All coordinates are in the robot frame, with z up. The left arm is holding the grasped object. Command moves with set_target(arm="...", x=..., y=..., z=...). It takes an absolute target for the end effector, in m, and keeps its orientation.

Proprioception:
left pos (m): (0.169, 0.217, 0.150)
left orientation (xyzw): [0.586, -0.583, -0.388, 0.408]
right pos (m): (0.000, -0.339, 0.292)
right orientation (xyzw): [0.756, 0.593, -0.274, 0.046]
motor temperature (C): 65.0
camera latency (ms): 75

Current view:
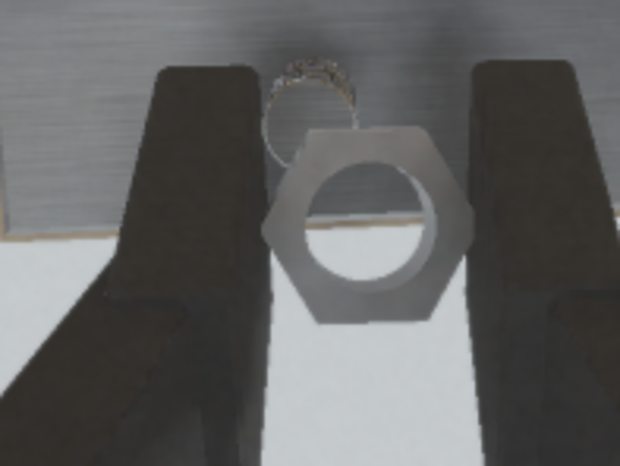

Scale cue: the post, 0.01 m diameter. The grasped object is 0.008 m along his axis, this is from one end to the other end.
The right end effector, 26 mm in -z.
set_target(arm="right", x=0.000, y=-0.339, z=0.266)

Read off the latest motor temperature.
65.0 C
